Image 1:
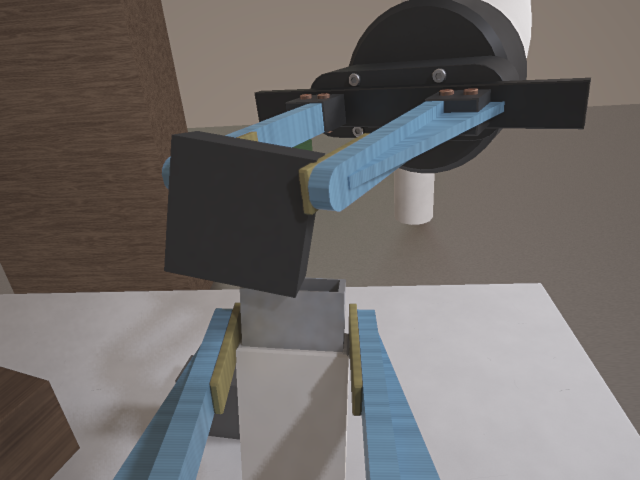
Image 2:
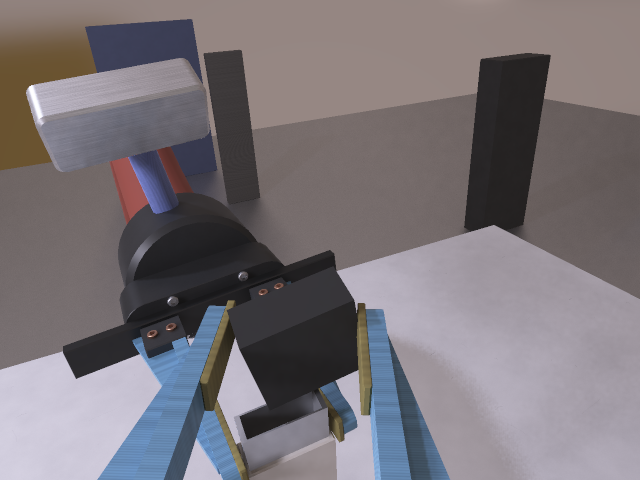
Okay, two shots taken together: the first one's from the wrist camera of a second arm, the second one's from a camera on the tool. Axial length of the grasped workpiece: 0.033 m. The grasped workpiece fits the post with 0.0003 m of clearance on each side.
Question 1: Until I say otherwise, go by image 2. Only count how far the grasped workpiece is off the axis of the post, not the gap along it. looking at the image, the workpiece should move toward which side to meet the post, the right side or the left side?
the left side

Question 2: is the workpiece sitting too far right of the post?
yes

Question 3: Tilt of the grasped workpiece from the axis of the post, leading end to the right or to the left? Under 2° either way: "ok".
Right

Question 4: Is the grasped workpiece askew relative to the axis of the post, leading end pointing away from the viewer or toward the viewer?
Away

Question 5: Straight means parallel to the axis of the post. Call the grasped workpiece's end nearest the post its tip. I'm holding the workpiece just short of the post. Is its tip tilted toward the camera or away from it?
Away from the camera.

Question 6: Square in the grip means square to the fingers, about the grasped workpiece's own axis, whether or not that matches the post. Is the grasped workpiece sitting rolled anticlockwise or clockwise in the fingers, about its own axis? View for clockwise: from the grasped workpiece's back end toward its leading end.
Anticlockwise

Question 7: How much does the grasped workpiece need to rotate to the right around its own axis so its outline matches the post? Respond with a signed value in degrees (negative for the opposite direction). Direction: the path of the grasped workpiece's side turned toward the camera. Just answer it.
2

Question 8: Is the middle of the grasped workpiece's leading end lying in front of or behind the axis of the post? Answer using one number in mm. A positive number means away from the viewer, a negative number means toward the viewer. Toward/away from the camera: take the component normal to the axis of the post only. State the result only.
10.1

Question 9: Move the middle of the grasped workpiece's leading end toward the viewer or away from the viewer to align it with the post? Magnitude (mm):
10.1 mm toward

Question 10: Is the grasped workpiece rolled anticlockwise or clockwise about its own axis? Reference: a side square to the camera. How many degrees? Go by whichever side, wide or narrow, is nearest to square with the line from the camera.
5° anticlockwise

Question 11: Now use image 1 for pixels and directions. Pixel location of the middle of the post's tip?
(294, 283)

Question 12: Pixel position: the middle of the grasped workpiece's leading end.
(238, 274)

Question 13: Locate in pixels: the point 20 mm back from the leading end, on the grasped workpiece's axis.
(246, 197)

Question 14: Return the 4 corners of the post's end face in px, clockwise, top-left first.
(248, 274), (346, 279), (344, 293), (239, 288)

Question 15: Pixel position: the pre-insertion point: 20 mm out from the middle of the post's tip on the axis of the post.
(293, 211)

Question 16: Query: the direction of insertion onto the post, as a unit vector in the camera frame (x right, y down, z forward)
[-0.01, 0.95, 0.31]

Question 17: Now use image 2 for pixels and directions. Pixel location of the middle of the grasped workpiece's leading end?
(310, 370)

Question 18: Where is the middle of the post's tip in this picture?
(280, 412)

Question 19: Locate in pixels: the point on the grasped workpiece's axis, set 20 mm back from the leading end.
(298, 332)

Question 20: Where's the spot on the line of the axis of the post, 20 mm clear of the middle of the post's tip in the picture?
(274, 372)

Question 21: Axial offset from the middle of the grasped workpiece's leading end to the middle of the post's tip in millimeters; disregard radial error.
4.8 mm

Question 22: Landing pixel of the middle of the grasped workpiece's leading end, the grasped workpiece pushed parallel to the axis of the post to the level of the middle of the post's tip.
(311, 379)

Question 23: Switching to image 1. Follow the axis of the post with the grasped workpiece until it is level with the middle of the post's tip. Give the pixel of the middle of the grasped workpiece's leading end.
(239, 291)

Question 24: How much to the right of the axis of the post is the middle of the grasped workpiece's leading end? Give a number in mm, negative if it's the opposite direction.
-14.4

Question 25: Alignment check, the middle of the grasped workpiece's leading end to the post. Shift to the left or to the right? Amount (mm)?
14.4 mm right
